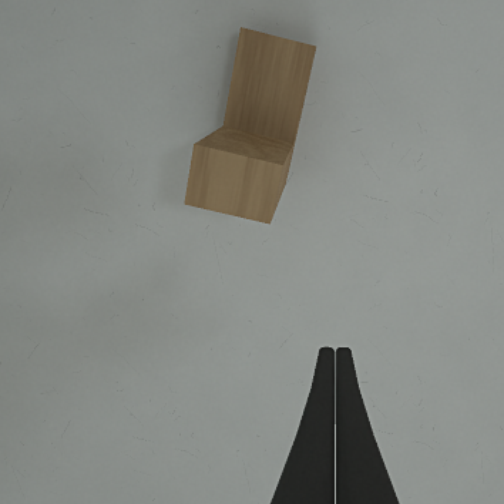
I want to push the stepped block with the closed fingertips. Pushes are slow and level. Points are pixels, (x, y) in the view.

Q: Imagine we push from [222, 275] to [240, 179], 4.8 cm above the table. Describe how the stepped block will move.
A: It slides along with almost no turn.
